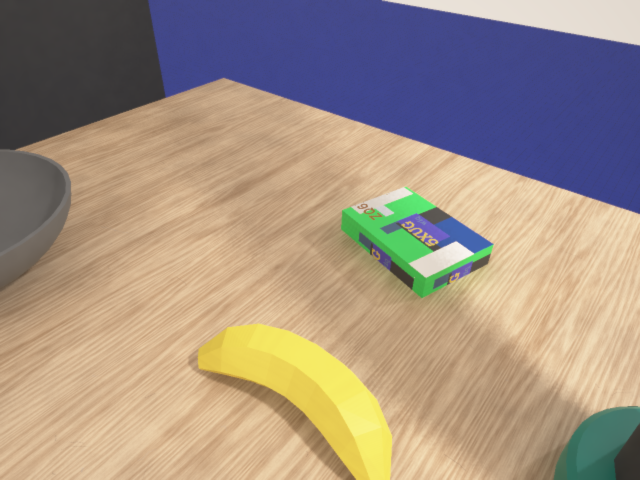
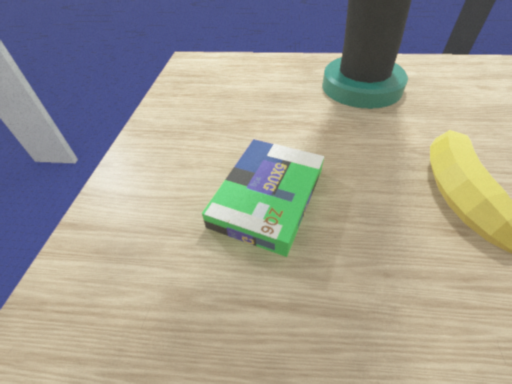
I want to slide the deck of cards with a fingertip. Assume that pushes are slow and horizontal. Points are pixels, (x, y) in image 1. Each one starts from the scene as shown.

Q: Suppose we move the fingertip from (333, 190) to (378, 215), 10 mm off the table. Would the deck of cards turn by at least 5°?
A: No.

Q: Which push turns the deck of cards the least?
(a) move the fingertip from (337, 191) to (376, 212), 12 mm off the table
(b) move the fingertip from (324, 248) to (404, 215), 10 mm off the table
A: (a)

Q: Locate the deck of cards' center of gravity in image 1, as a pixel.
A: (413, 236)

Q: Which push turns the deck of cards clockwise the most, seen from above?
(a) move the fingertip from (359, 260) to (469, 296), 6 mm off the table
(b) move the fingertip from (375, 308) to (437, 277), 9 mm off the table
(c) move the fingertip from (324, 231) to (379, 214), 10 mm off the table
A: (c)
